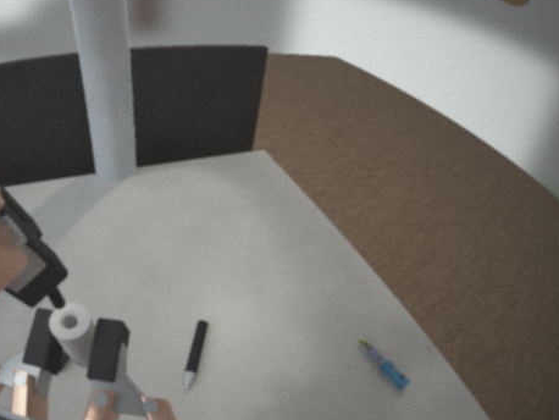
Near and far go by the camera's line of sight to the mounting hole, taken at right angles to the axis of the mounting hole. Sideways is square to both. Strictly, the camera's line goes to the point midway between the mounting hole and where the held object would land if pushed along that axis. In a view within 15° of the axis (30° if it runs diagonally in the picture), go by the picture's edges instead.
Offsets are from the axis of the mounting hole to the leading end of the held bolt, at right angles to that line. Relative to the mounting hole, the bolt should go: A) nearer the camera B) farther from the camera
B
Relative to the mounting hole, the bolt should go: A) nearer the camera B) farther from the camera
B
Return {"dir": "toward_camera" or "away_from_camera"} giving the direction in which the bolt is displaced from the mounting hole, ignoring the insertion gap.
{"dir": "toward_camera"}
